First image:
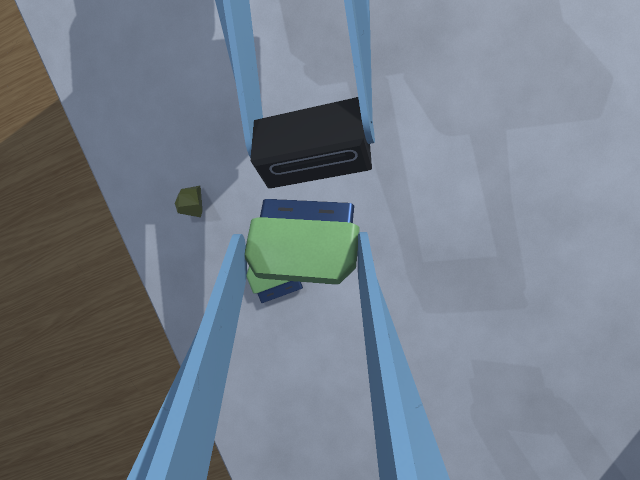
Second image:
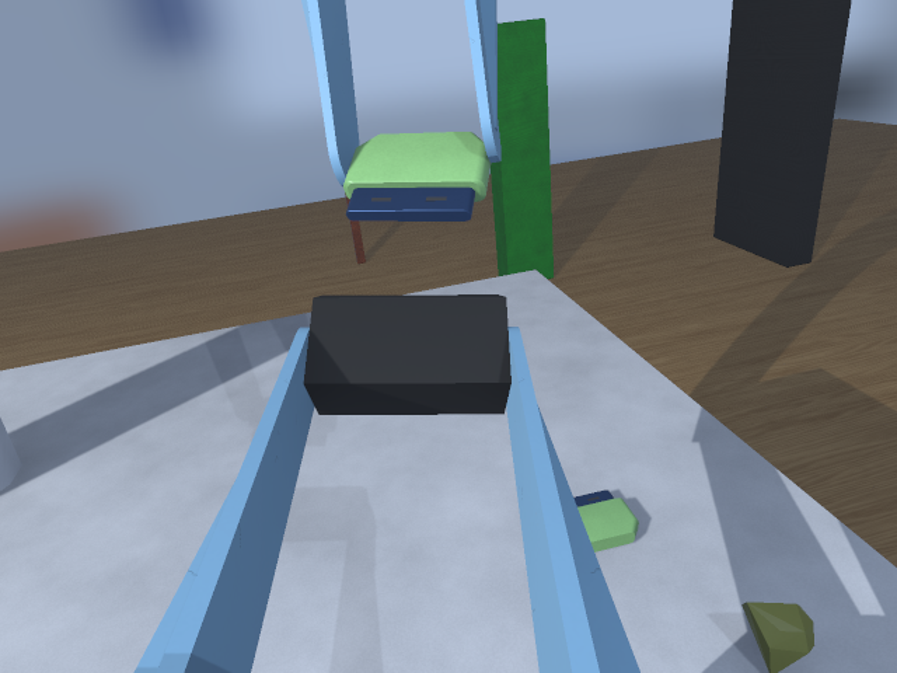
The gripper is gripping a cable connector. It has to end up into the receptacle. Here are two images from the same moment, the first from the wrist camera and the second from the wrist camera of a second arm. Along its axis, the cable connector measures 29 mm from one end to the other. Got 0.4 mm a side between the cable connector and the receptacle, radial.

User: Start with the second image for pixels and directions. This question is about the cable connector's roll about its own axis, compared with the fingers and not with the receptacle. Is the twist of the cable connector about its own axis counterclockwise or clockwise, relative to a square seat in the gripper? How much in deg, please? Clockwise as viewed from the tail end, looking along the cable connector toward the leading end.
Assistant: 6° counterclockwise
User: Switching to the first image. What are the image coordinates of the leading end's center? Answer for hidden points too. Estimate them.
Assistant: (308, 203)
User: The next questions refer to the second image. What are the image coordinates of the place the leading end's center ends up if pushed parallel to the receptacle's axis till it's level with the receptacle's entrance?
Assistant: (405, 292)
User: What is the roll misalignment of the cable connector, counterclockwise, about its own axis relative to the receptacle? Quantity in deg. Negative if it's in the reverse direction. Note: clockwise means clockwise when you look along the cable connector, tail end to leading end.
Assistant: -9
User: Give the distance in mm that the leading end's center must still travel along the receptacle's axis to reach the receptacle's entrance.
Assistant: 23.6 mm
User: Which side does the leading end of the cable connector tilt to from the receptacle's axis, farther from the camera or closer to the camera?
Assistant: closer
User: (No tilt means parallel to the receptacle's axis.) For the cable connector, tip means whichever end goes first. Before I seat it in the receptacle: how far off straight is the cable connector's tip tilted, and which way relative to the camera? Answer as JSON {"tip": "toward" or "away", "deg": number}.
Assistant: {"tip": "toward", "deg": 4}
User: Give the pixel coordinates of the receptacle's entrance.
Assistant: (405, 304)
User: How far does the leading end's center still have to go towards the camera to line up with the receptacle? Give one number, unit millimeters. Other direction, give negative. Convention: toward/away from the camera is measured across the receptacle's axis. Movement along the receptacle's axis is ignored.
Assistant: -5.6
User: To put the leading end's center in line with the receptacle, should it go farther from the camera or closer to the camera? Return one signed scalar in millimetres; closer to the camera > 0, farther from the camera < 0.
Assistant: -5.6
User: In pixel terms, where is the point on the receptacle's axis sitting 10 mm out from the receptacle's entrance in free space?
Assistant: (406, 271)
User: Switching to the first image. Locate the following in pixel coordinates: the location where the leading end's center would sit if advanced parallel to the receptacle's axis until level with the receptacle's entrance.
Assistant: (308, 153)
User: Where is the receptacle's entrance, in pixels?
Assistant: (312, 162)
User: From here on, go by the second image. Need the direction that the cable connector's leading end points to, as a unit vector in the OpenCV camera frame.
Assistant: [-0.15, 0.83, -0.53]
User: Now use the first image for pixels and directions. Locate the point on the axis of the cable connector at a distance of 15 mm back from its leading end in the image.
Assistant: (302, 240)
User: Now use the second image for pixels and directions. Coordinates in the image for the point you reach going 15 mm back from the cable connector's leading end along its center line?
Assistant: (417, 176)
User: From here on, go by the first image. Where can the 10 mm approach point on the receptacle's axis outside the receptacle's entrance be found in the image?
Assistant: (312, 182)
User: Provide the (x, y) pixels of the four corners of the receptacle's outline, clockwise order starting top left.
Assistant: (270, 166), (352, 150), (355, 158), (275, 173)
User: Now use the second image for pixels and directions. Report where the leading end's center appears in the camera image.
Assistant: (407, 216)
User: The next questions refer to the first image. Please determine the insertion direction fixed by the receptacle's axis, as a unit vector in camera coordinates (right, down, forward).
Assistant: [-0.01, -0.87, 0.50]
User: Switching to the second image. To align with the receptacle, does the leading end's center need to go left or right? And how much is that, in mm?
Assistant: 0.3 mm right
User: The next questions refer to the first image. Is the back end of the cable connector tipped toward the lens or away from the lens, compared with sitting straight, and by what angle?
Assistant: Away from the lens, 7°
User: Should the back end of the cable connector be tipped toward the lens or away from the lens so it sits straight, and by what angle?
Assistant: Toward the lens, 7°
